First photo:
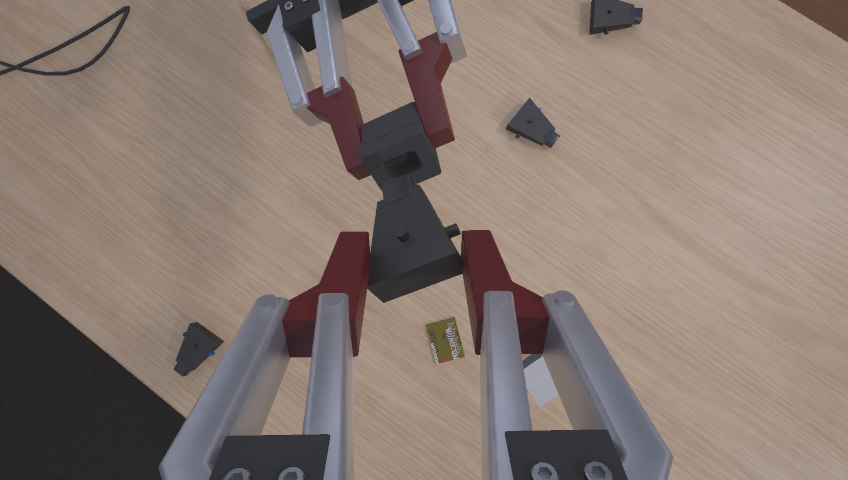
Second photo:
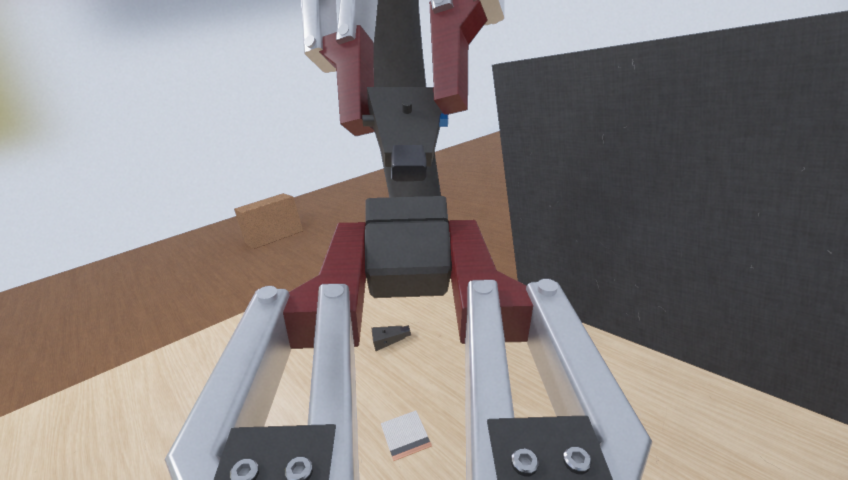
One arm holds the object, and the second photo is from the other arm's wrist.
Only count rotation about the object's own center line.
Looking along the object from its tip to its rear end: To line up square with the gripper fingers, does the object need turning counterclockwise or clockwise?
Counterclockwise
